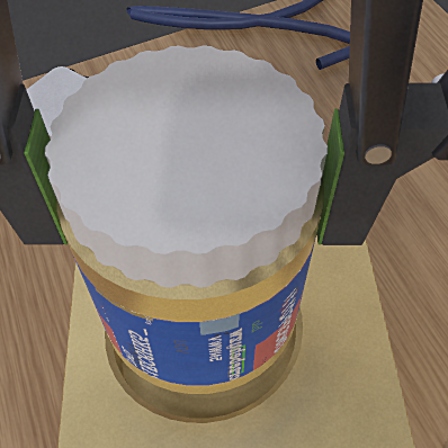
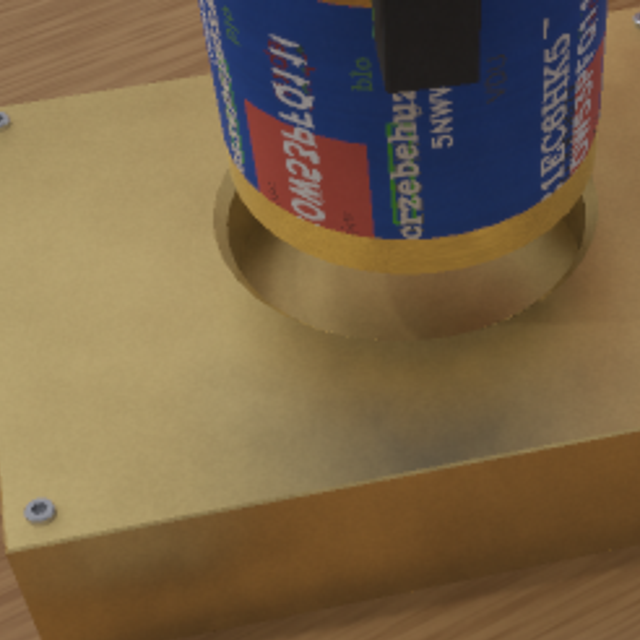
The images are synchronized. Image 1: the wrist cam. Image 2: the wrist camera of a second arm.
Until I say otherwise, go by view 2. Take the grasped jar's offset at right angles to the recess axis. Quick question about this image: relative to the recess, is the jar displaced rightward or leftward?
It's displaced rightward.
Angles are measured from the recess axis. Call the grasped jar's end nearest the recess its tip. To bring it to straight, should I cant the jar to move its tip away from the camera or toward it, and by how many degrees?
Tip toward the camera, 4°
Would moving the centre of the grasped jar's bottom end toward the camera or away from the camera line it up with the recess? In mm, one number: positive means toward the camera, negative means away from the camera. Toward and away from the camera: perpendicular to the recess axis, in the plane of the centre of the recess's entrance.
-0.3
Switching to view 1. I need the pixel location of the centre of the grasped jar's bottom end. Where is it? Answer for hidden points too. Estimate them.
(200, 303)
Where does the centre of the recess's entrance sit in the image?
(202, 324)
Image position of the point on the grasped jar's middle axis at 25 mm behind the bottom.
(197, 260)
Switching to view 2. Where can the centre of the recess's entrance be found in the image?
(406, 204)
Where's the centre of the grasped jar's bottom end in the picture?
(413, 149)
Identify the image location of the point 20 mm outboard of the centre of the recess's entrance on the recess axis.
(399, 101)
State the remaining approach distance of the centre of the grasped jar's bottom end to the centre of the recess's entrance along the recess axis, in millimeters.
11.2 mm
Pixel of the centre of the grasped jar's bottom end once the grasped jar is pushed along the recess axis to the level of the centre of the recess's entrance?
(416, 205)
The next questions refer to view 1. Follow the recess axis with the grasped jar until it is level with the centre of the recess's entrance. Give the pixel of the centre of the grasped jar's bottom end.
(204, 319)
